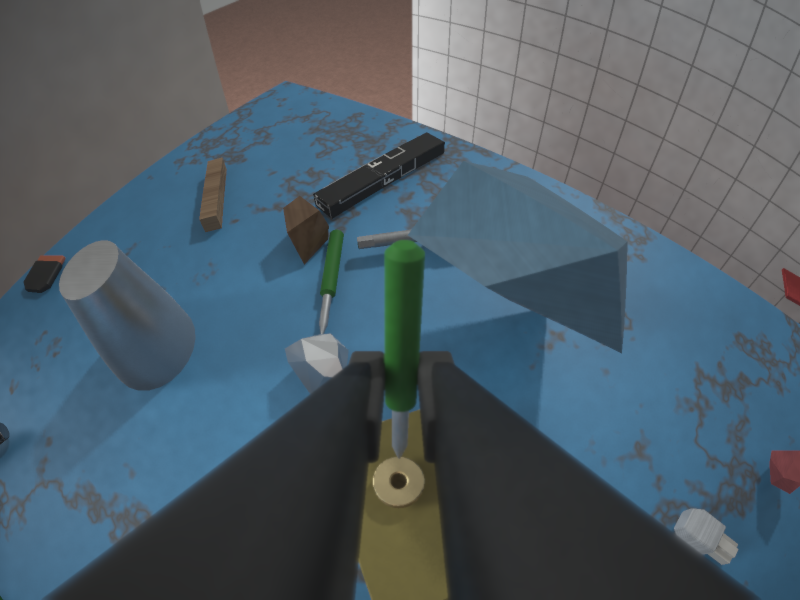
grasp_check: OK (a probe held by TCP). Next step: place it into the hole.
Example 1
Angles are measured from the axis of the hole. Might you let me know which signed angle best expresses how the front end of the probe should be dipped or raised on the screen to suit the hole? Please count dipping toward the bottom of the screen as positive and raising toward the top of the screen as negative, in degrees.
-22°

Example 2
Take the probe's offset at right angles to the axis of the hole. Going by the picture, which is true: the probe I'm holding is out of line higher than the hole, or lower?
higher

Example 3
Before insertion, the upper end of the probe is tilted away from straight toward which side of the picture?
Right

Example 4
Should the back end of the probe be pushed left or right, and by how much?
Left, 2°

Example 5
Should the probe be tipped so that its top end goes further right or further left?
left

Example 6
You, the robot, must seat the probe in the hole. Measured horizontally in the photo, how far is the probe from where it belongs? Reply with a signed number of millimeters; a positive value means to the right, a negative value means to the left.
+1 mm

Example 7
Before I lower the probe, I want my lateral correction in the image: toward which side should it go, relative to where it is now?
The left.
